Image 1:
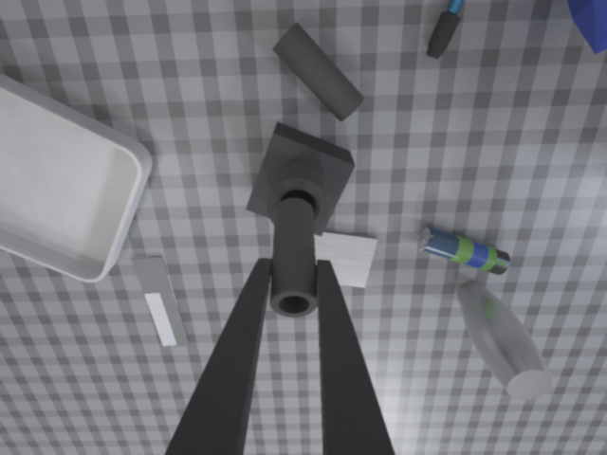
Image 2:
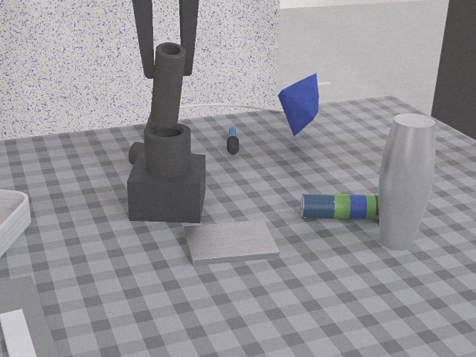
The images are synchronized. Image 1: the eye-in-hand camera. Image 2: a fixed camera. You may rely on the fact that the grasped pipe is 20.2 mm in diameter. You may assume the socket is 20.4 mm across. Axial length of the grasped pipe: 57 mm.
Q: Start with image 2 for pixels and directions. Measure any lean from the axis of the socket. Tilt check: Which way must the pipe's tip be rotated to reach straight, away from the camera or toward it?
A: The tip must be rotated 16° toward the camera.
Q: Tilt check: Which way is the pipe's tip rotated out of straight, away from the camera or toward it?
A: The tip is rotated 16° away from the camera.
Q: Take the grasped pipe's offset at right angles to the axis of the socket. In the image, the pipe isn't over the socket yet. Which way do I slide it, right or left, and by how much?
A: Right, 2 mm
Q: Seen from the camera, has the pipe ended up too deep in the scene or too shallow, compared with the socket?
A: Too deep
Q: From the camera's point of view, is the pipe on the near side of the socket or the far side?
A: The far side.
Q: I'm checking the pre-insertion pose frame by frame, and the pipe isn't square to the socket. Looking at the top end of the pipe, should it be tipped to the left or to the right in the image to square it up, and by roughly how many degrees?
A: To the left, about 6°
